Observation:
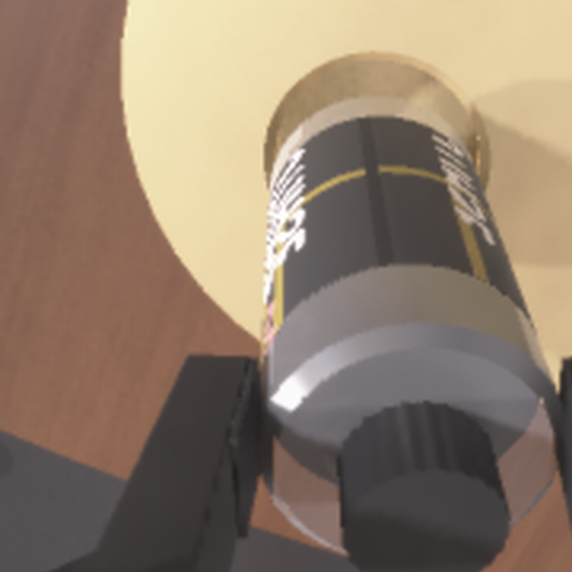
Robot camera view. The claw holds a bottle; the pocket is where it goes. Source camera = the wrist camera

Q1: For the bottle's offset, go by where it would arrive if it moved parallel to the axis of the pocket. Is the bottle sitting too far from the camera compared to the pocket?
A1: Yes
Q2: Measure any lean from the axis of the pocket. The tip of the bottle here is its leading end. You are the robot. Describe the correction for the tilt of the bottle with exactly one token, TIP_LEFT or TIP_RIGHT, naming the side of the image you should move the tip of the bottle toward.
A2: TIP_RIGHT
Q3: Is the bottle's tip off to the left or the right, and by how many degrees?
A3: The left, 6°
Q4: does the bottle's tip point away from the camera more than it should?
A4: no
